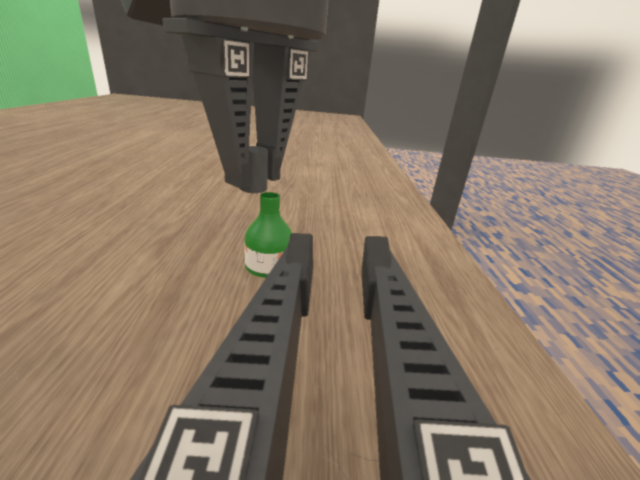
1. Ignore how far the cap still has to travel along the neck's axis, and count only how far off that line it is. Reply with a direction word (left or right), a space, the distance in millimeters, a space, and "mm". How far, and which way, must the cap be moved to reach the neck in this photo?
right 11 mm
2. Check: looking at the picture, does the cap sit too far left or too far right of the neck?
Too far left
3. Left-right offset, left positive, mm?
11 mm
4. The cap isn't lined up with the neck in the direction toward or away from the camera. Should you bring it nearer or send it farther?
Nearer
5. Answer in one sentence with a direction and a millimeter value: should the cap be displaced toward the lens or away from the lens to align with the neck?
It should be displaced 9 mm toward the lens.
